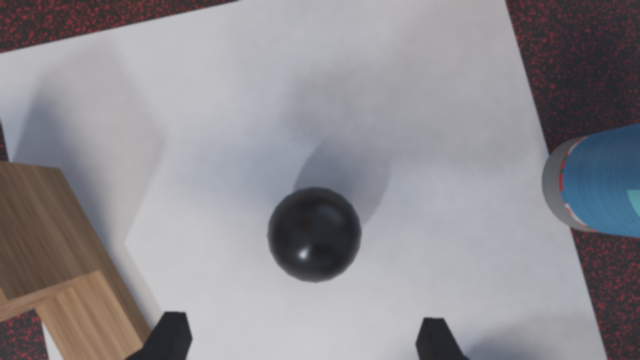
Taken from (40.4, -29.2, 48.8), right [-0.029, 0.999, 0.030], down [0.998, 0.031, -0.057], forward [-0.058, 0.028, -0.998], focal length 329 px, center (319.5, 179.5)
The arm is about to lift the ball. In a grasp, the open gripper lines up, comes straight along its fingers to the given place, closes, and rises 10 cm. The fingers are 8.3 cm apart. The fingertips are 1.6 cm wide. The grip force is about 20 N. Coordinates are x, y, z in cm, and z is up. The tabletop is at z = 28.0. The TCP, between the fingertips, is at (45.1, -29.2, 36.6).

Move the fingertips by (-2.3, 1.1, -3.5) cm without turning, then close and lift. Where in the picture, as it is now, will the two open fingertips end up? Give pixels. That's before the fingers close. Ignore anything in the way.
(243, 247) and (417, 252)

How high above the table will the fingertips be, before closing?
5.0 cm

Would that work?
No.
